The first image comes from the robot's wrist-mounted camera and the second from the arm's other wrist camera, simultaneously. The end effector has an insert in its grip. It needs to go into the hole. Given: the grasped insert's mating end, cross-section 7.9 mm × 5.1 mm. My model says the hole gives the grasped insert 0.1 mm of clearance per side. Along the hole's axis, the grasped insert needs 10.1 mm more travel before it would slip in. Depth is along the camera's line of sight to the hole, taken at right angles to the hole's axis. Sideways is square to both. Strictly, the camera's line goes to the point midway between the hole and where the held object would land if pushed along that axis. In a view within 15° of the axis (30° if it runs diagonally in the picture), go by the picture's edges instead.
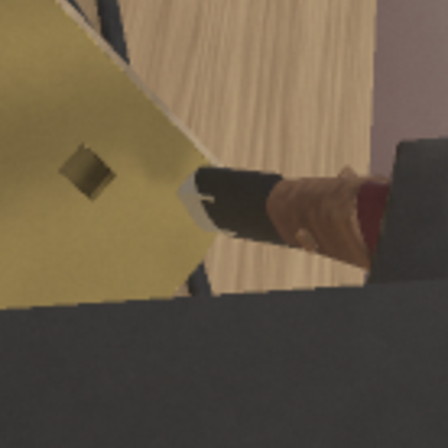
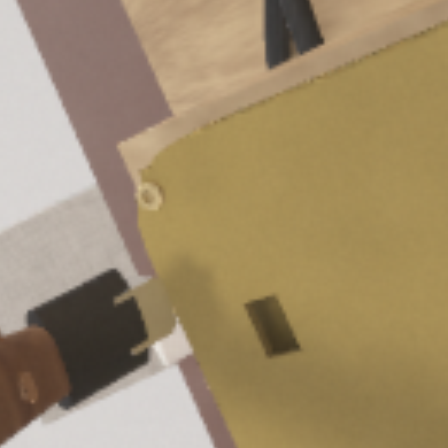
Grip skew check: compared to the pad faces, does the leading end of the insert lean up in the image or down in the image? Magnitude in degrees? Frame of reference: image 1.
Down, 7°
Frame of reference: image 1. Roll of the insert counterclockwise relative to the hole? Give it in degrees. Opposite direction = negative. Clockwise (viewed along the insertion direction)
-11
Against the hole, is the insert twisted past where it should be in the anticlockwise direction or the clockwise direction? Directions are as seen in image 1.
clockwise
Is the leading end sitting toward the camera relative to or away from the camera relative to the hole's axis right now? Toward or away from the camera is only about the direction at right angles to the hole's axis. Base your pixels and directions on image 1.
Away
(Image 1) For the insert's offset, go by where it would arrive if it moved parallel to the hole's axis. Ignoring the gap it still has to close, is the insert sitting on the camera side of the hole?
No
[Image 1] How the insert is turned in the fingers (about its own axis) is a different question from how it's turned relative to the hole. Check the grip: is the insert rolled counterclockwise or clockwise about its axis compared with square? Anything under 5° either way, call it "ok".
Counterclockwise
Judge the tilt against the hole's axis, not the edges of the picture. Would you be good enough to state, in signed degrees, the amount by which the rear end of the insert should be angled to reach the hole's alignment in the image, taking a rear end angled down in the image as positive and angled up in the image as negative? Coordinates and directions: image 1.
+16°
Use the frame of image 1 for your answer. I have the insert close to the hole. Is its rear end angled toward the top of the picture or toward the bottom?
Top
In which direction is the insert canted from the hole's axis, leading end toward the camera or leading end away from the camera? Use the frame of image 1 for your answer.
Toward
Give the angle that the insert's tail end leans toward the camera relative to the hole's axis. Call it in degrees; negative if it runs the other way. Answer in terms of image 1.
-3
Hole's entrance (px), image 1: (87, 172)
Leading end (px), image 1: (193, 198)
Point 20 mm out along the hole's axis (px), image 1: (159, 219)
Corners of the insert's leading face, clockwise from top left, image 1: (191, 172), (211, 203), (195, 223), (175, 192)
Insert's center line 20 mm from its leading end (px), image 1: (296, 213)
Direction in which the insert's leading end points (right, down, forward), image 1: [-0.80, -0.07, 0.59]
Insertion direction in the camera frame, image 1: [-0.65, -0.29, 0.70]
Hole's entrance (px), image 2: (272, 326)
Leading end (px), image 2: (159, 299)
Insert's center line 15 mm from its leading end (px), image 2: (70, 348)
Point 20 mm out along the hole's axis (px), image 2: (189, 388)
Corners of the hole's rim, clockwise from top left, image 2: (243, 303), (275, 294), (301, 350), (268, 358)
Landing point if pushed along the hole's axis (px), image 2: (201, 272)
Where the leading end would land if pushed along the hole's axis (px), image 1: (158, 176)
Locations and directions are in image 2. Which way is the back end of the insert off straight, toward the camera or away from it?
Away from the camera, by 16°.
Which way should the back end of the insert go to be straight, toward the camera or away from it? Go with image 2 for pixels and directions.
Toward the camera, by 16°.
